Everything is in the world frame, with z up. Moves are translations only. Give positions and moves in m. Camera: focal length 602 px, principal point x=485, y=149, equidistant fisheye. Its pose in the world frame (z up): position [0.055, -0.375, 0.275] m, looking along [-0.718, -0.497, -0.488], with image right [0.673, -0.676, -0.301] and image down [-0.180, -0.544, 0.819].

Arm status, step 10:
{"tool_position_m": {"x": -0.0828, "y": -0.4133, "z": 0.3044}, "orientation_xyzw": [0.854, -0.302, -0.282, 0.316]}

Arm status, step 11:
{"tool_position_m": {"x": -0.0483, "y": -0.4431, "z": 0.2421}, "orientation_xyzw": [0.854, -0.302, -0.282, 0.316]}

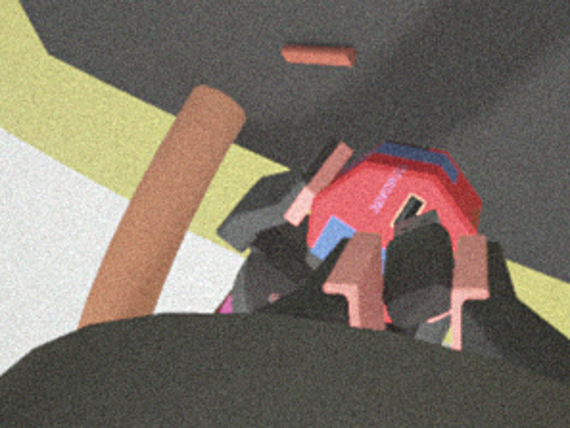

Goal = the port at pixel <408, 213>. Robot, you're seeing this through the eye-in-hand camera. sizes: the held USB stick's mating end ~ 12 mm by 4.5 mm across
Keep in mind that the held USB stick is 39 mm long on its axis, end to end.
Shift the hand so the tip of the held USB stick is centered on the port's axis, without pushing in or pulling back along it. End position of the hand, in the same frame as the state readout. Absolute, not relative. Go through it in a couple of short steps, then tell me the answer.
Now at {"x": -0.0483, "y": -0.4431, "z": 0.2421}
Move by {"x": -0.0080, "y": 0.0002, "z": 0.0074}
x: -0.0483 - 0.0080 = -0.0563
y: -0.4431 + 0.0002 = -0.4429
z: 0.2421 + 0.0074 = 0.2495
Answer: {"x": -0.0563, "y": -0.4429, "z": 0.2495}

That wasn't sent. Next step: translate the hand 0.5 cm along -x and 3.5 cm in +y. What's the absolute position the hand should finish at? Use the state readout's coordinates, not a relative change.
{"x": -0.0533, "y": -0.4081, "z": 0.2421}

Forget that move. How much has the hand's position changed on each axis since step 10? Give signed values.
{"x": 0.0345, "y": -0.0298, "z": -0.0623}
